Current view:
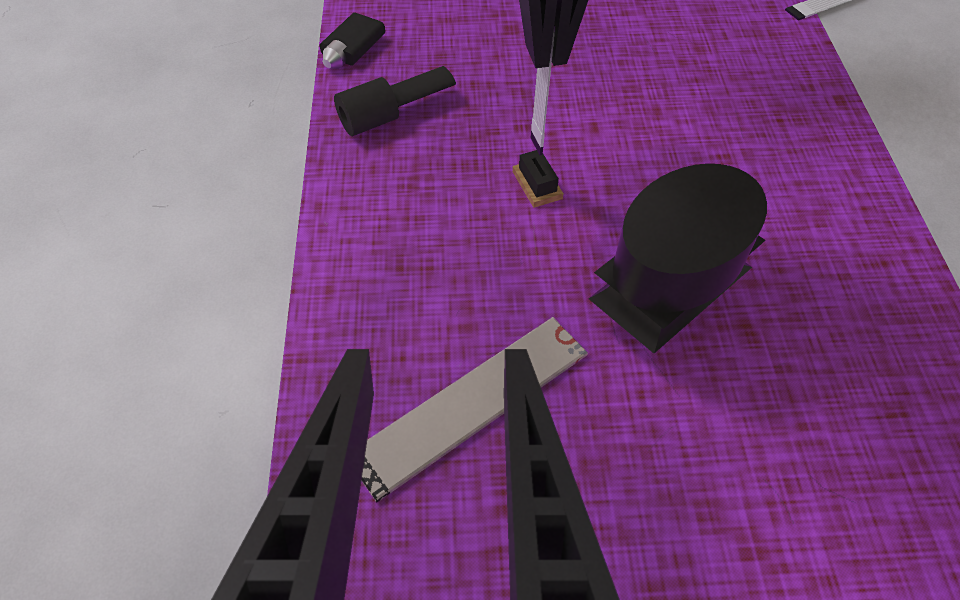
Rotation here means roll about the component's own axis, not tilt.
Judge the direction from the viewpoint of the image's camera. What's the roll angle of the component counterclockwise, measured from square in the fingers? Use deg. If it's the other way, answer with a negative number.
+6
